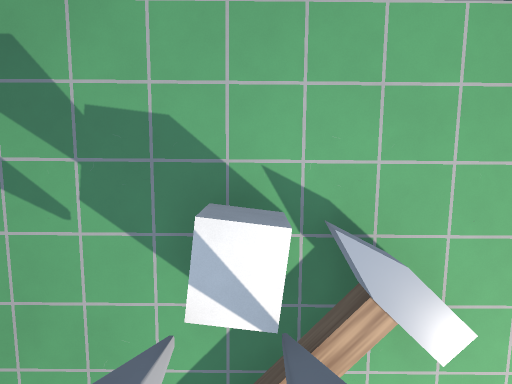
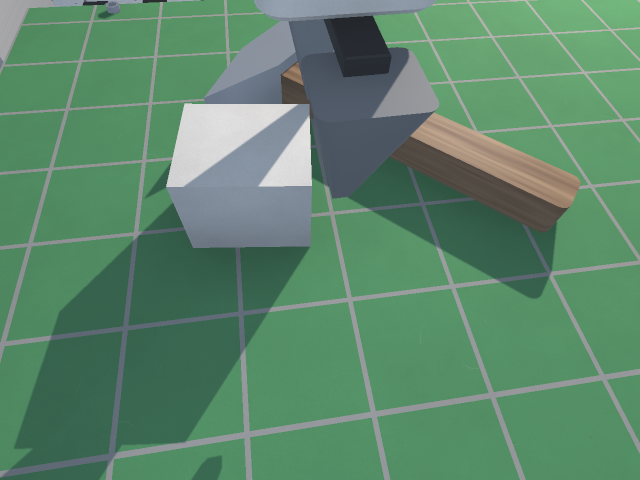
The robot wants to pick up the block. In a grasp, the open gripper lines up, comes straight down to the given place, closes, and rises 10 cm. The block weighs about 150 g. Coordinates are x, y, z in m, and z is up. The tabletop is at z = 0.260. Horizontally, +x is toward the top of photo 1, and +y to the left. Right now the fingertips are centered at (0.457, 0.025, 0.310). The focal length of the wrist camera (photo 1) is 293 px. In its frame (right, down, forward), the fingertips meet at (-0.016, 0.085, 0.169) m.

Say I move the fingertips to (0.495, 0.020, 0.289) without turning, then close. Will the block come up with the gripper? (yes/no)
yes

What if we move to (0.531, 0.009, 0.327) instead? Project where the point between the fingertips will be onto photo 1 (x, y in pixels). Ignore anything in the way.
(256, 219)

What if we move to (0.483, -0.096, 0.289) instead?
(422, 280)

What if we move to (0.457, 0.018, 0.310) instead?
(241, 340)

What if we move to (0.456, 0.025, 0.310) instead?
(228, 340)

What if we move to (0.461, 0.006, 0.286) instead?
(261, 310)

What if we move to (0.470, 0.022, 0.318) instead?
(232, 325)

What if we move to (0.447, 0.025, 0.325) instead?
(225, 373)
